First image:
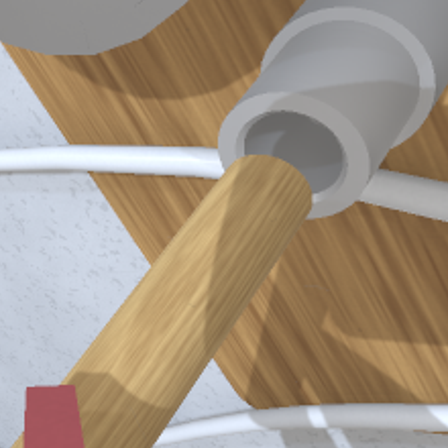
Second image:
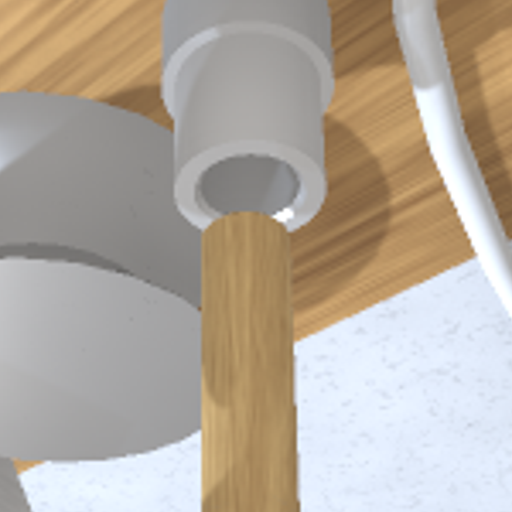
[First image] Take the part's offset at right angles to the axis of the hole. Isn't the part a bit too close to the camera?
Yes
